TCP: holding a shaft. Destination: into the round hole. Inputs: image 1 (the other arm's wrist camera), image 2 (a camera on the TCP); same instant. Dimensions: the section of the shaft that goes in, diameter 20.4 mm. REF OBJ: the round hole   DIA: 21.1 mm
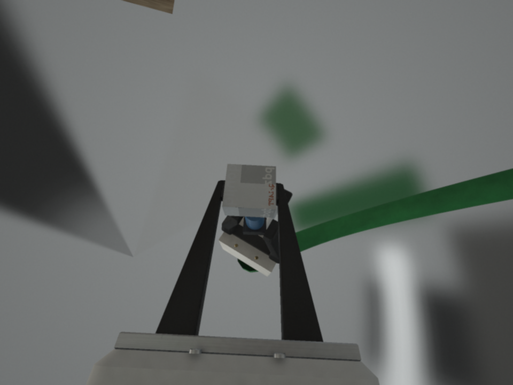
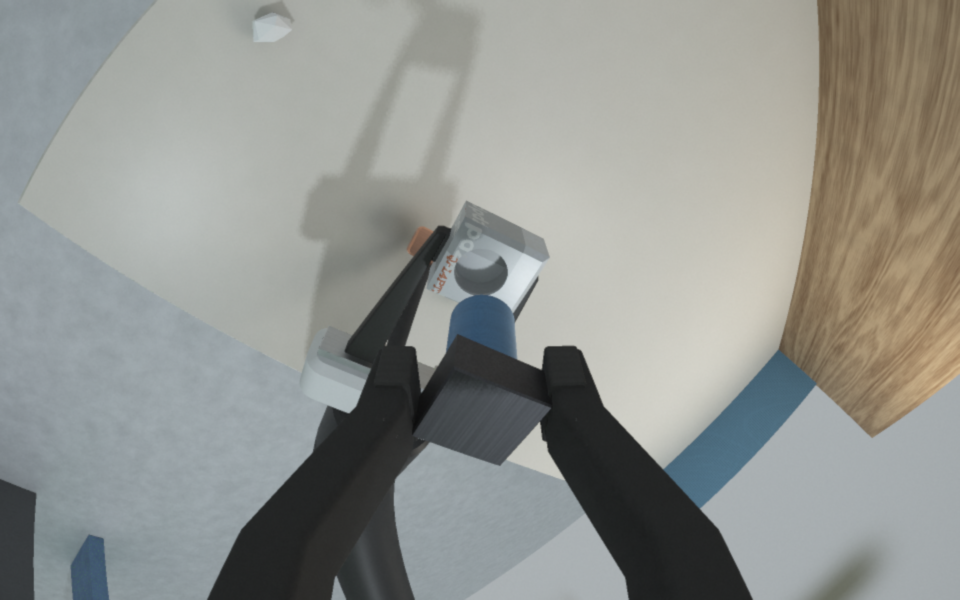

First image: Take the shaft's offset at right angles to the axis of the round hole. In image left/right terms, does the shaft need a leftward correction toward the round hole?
Yes
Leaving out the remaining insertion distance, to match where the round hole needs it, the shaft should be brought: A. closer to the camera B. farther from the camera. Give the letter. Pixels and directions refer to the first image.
A
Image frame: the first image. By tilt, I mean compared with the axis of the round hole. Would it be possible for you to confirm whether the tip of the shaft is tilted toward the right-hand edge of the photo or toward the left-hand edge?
It is tilted toward the left-hand edge.
